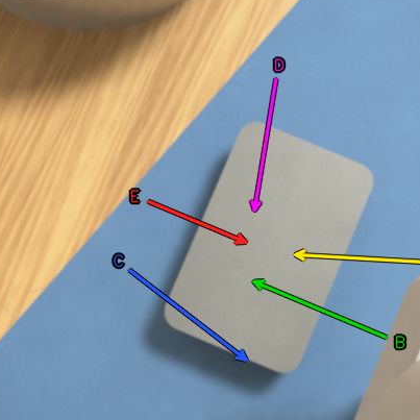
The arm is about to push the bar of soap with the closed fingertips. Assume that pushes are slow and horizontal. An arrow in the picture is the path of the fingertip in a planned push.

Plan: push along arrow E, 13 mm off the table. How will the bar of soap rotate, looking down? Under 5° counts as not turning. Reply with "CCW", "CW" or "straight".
straight
